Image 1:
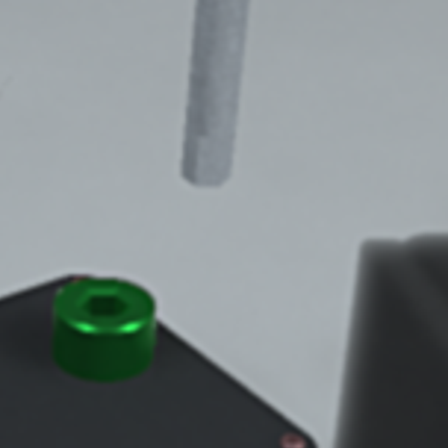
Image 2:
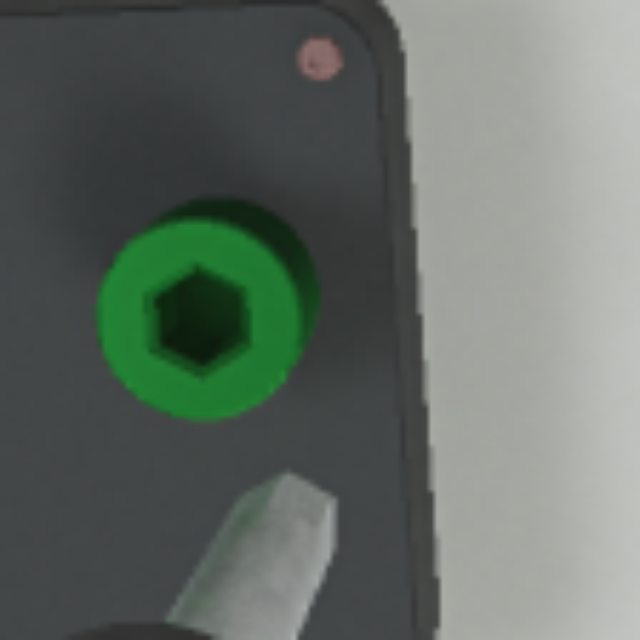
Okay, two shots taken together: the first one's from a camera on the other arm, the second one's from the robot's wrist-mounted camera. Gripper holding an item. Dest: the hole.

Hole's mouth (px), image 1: (105, 302)
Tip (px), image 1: (205, 178)
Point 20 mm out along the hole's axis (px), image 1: (111, 204)
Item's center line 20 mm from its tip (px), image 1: (216, 69)
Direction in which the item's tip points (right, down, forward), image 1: [0.02, 0.77, 0.64]
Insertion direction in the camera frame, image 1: [0.02, 0.77, 0.64]
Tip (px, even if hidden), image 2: (288, 521)
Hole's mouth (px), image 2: (197, 320)
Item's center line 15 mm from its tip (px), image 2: (256, 582)
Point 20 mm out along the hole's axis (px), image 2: (150, 374)
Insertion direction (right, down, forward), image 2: [0.00, -0.16, 0.99]
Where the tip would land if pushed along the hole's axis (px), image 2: (333, 431)
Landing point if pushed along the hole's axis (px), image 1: (192, 311)
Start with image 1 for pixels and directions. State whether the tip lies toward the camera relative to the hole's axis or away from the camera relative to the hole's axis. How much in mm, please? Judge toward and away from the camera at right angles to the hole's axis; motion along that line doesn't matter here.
1.3 mm toward
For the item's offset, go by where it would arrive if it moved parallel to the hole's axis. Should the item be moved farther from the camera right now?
Yes
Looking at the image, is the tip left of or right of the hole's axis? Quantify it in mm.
15.8 mm right
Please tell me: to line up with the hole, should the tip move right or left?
Left
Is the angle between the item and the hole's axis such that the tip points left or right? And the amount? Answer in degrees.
0 degrees
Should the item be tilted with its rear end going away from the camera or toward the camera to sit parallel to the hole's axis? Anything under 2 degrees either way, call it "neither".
neither
